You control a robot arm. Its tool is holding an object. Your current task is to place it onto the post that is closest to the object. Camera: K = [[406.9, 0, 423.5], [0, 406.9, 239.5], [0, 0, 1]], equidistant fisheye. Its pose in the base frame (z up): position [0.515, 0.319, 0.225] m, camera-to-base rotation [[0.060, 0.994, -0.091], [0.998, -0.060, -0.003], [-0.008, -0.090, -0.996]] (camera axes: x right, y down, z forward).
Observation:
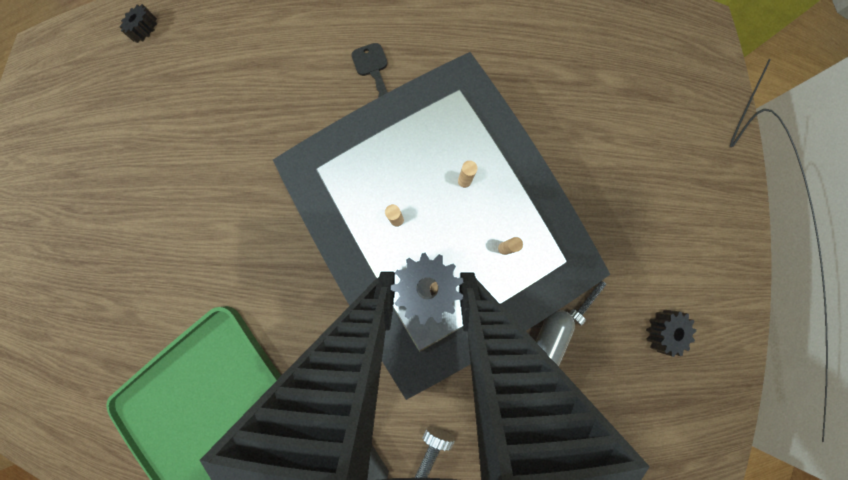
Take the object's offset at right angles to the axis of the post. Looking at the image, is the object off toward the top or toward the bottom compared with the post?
It's off toward the top of the image.
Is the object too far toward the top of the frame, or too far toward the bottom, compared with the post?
Too far toward the top
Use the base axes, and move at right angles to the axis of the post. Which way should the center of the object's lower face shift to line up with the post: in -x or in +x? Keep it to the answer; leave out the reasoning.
+x
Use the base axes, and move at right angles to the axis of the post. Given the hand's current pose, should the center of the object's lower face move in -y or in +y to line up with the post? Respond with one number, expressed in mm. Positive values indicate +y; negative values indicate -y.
5
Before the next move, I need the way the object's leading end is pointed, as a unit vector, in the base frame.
[0.00, 0.01, -1.00]
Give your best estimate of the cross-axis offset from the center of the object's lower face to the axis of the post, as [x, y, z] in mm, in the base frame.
[2.0, 4.9, 0.0]
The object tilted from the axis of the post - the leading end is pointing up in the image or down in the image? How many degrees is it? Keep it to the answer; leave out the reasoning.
0 deg
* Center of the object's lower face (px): [427, 287]
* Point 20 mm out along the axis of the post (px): [439, 292]
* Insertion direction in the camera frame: [0.01, 0.09, 1.00]
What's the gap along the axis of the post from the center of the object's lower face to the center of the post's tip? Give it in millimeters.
Can't tell exactly when looking along the axis: roughly 0 to 10 mm. A side view would help.
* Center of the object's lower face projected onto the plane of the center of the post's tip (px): [427, 287]
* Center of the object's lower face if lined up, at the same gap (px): [438, 290]
